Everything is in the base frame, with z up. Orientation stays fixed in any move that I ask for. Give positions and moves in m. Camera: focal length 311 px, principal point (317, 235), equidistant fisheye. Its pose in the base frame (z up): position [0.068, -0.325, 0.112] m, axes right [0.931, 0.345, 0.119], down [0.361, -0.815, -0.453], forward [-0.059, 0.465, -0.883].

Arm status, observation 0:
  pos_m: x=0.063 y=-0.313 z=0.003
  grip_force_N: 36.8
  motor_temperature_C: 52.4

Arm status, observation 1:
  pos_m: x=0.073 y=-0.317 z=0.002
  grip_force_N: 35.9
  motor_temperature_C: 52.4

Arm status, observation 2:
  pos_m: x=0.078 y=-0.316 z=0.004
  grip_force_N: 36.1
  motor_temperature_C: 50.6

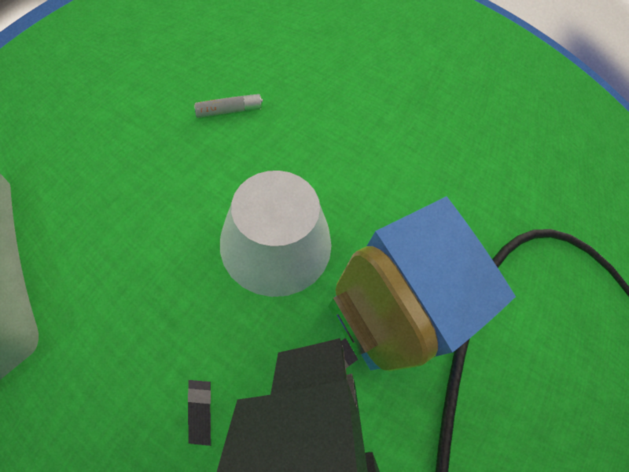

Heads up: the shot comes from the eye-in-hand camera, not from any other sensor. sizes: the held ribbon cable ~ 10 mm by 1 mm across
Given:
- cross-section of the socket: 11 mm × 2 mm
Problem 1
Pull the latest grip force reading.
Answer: 36.1 N
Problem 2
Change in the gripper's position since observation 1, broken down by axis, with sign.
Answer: x=0.005 y=0.001 z=0.002
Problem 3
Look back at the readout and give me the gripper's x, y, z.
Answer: x=0.078 y=-0.316 z=0.004
